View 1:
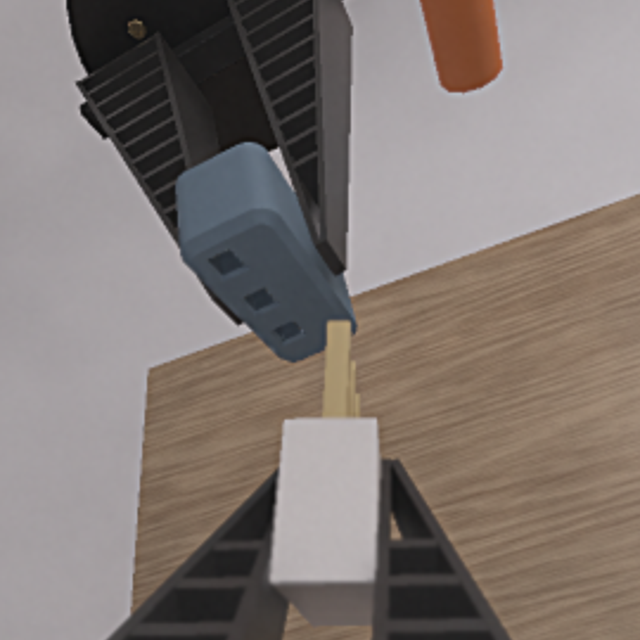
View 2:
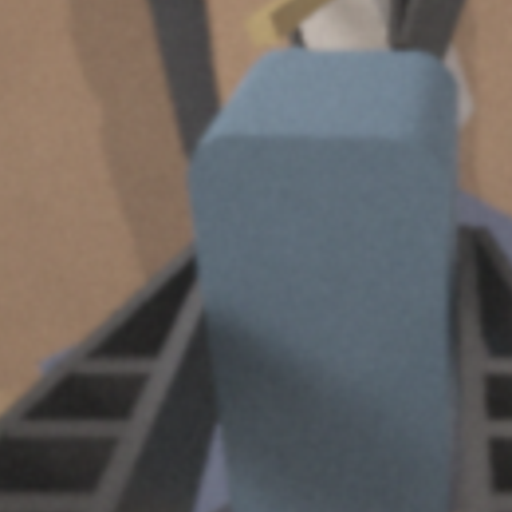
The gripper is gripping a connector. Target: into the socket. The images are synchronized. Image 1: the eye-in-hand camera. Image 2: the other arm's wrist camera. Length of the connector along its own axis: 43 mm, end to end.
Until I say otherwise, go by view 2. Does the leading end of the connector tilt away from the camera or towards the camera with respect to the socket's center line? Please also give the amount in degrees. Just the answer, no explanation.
Away, 5 deg

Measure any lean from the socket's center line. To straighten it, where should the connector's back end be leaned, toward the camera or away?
It should be leaned away from the camera.

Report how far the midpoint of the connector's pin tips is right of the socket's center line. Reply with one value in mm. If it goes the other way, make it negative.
-14.2

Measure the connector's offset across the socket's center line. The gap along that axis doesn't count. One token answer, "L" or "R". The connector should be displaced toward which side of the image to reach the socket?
R

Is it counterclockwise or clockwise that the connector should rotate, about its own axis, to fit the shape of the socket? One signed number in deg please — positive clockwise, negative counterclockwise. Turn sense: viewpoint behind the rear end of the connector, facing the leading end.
-19

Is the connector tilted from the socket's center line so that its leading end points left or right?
Left
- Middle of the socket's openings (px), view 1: [260, 302]
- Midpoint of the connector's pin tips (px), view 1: [346, 366]
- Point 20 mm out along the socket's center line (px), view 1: [272, 378]
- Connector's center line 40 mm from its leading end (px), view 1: [338, 587]
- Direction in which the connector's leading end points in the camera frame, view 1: [-0.01, -0.89, 0.45]
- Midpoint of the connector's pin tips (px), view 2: [297, 118]
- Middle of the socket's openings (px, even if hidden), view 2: [392, 216]
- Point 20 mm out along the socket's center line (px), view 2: [409, 137]
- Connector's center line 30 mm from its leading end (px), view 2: [377, 40]
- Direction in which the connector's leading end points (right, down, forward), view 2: [-0.29, 0.45, -0.84]
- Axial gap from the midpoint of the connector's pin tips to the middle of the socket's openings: 24.4 mm
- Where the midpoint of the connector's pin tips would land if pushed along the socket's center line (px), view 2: [252, 209]
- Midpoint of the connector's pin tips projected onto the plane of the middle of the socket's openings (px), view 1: [323, 272]

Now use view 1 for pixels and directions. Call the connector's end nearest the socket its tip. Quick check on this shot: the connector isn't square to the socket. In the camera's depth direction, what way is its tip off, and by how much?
Toward the camera, 4°

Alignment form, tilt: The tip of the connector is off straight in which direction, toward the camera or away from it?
The tip is off straight by 4° toward the camera.
